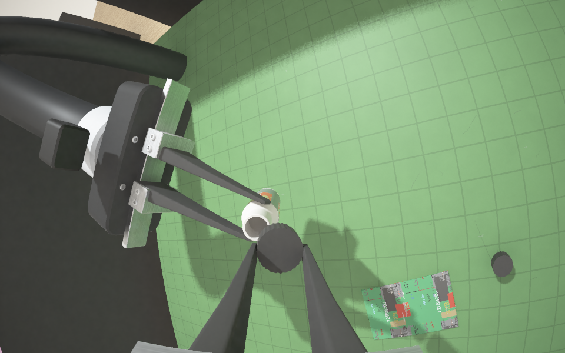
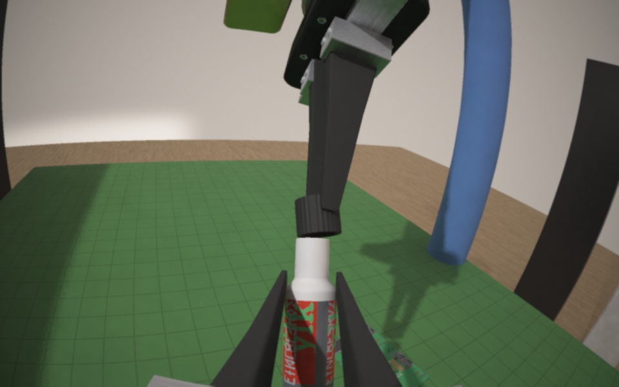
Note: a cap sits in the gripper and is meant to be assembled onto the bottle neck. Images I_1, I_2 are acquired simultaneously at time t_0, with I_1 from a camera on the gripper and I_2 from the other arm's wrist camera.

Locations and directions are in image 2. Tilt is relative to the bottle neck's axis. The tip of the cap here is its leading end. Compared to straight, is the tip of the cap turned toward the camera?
Yes

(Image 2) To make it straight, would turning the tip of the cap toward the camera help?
No

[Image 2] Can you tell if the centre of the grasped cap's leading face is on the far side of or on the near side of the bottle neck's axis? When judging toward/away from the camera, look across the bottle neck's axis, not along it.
Far side

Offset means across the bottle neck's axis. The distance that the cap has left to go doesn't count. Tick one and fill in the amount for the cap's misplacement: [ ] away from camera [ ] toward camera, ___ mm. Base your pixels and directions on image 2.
Away from camera, 12.3 mm

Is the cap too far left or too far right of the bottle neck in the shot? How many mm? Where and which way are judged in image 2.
Right, 2.8 mm

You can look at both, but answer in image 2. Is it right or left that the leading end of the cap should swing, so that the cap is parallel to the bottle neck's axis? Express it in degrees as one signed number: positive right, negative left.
-6.3

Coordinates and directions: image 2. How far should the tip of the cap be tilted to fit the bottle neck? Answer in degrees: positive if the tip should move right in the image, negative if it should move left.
-6.3°
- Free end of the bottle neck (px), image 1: (256, 227)
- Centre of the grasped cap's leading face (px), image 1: (278, 243)
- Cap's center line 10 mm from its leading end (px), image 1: (279, 247)
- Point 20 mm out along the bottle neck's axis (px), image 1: (251, 239)
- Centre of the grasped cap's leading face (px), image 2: (319, 234)
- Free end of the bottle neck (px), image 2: (312, 239)
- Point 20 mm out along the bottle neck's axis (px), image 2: (314, 191)
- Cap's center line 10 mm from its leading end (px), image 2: (317, 213)
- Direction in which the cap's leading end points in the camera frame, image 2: [0.08, 0.96, -0.27]
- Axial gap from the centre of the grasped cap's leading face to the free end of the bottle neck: 3.2 mm
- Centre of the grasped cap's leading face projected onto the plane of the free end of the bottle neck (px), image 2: (319, 242)
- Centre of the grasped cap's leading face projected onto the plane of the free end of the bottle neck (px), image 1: (278, 241)
